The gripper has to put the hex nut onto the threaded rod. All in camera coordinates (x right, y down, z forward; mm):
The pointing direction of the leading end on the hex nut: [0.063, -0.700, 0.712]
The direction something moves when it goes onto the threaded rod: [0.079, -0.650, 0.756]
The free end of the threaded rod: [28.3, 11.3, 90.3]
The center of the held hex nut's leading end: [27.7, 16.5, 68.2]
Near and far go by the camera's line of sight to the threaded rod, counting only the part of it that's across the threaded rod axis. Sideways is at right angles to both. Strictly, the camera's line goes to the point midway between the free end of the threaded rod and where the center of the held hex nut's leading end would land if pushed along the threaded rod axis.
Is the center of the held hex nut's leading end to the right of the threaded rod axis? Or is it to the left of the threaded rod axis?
Right
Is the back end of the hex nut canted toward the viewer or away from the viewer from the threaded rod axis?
Away
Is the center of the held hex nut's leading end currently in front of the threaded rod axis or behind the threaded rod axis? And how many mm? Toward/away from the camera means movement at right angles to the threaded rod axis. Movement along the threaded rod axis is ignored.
In front, 9.4 mm
